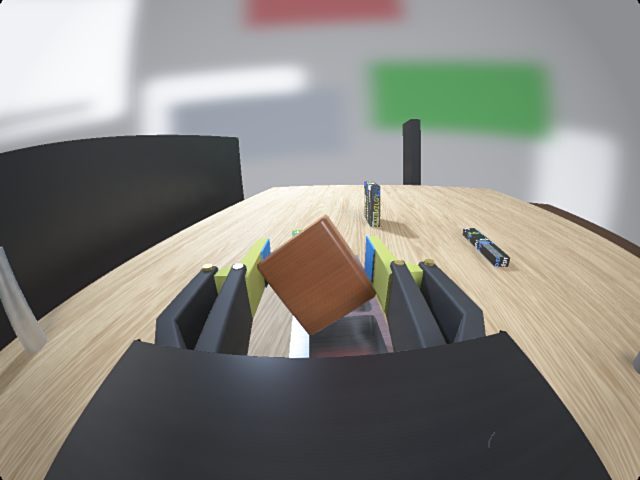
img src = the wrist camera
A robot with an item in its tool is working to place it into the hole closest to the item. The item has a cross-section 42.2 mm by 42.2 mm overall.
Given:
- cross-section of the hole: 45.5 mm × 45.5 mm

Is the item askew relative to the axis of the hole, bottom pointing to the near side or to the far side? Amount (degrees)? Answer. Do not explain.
Near side, 10°
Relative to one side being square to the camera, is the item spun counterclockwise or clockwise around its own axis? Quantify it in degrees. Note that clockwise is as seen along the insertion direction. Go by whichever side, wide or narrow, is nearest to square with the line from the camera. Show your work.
Across its bottom, its midline runs from x=313, y=319 to x=370, y=283
Square to the camera, that would run from x=313, y=322 to x=369, y=281
So it's rolled about 12° clockwise
Final answer: Clockwise, 12°
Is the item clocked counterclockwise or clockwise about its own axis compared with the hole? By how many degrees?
Clockwise, 1°
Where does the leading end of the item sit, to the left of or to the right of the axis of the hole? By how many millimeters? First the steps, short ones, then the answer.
Bottom at x=341, y=302, hole at x=346, y=339
Gap along the axis ≈ 24.1 mm
Pushed straight in, it lands at x=341, y=333
Its miss has a component of 4.6 px left
Scale that way ≈ 1.6 px/mm
Offset = 4.6 / 1.6 = 2.9 mm
Final answer: Left, 2.9 mm
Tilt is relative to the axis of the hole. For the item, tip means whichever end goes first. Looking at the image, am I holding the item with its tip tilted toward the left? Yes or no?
No
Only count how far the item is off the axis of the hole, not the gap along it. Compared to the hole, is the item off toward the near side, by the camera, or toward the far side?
Toward the far side, 5.6 mm.
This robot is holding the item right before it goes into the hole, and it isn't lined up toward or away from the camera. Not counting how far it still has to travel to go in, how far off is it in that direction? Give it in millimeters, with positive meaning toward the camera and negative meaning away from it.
-5.6 mm
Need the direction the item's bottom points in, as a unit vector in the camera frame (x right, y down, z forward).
[0.57, 0.81, 0.09]
